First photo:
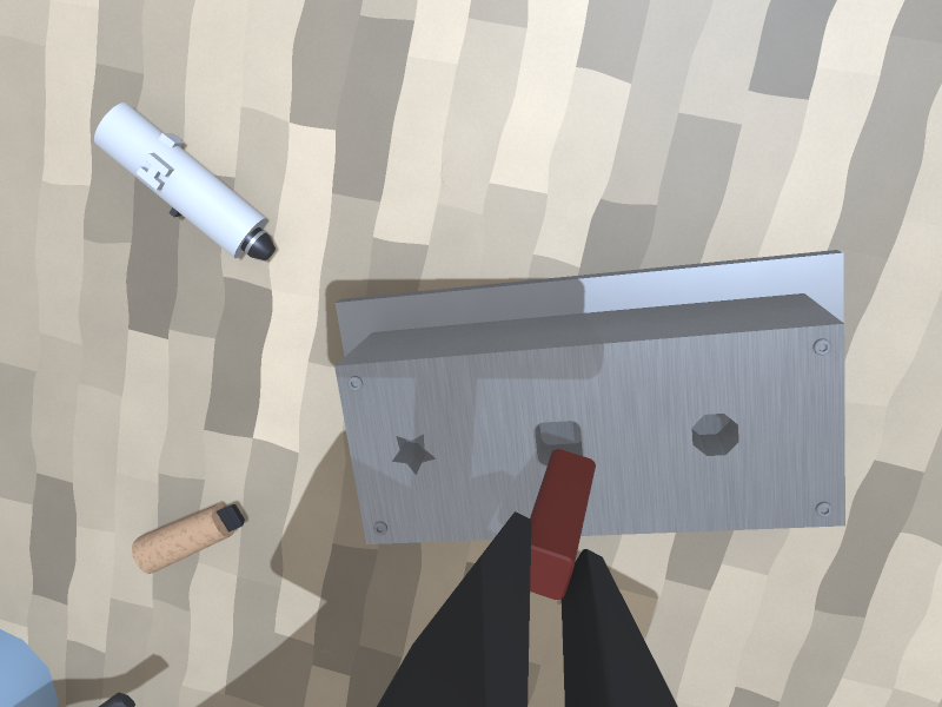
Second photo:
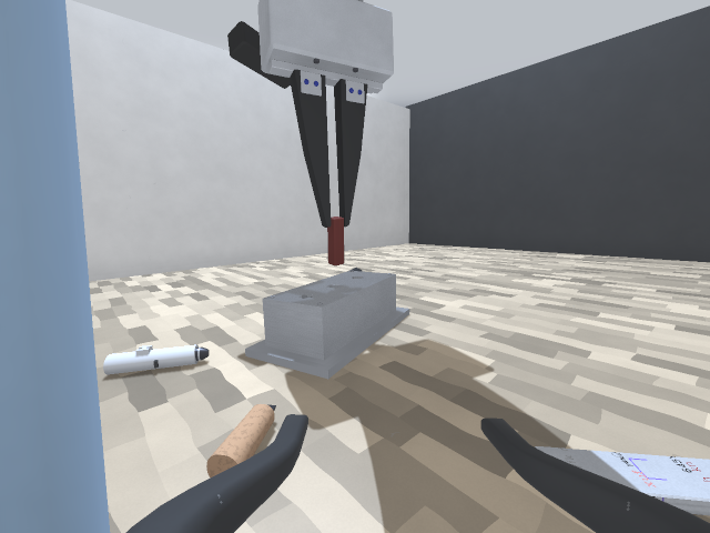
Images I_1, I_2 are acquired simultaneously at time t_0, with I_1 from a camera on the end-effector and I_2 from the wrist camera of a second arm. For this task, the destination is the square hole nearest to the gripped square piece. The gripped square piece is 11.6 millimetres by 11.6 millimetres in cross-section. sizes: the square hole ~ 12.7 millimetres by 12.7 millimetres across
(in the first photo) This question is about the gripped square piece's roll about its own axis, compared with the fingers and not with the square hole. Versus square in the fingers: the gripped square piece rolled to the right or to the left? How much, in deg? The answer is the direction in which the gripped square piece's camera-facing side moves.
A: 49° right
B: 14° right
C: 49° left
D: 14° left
D
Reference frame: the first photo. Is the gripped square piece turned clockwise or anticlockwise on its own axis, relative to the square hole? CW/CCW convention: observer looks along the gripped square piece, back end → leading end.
clockwise
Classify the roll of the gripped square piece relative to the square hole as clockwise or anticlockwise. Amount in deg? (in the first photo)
clockwise, 20°
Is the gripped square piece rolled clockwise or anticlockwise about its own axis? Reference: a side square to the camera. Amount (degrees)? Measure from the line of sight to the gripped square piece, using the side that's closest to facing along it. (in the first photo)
clockwise, 1°
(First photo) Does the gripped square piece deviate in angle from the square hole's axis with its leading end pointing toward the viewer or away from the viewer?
toward
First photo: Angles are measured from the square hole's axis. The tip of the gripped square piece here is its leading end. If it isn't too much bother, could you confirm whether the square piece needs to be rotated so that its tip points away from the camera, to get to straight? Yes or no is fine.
Yes
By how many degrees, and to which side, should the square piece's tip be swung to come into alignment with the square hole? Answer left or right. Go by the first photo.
6 degrees, left
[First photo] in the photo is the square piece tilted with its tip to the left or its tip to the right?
right
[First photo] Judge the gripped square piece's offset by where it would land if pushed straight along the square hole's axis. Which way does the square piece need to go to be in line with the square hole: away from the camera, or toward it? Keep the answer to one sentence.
It needs to go away from the camera.
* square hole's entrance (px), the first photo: (558, 444)
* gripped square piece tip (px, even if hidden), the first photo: (569, 471)
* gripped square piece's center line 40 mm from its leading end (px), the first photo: (543, 569)
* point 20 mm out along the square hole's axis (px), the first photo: (555, 474)
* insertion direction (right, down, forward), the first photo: [0.15, -0.27, 0.95]
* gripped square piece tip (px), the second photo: (336, 263)
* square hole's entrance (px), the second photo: (334, 285)
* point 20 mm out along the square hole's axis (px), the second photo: (334, 264)
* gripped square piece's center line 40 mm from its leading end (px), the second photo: (335, 219)
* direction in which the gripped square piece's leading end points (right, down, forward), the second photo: [-0.01, 0.95, 0.30]
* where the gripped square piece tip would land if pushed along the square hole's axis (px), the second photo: (336, 285)
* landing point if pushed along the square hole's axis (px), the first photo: (572, 442)
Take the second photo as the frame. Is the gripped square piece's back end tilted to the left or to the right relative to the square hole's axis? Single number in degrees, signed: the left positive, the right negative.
-1
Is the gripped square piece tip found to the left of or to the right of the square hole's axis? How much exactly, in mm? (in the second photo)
right, 1.7 mm
